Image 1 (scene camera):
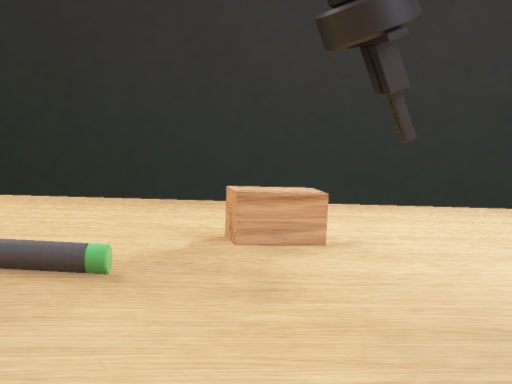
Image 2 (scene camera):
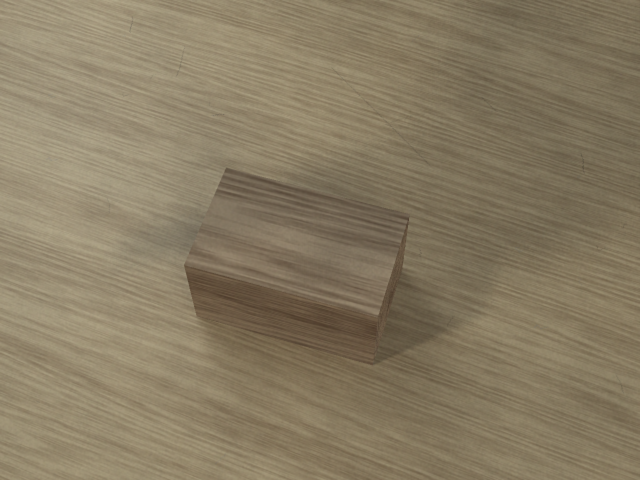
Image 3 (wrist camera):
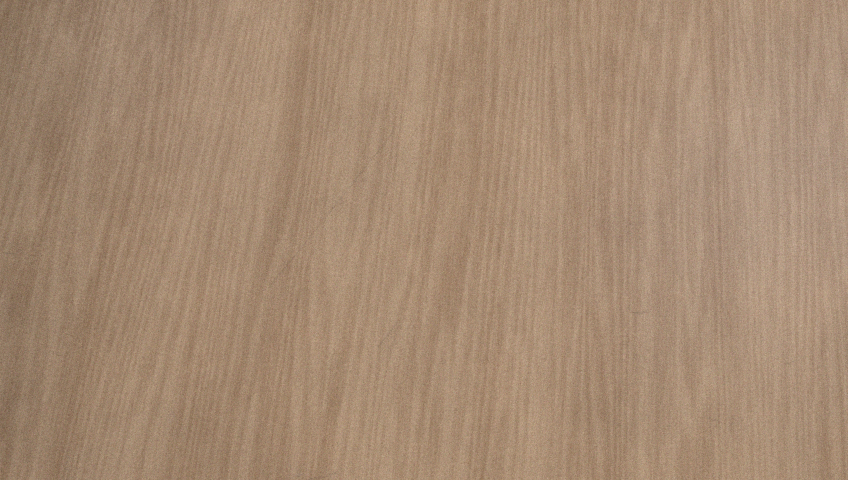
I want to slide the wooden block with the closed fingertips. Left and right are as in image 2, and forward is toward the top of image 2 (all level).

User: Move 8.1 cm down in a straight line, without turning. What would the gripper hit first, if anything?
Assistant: The table
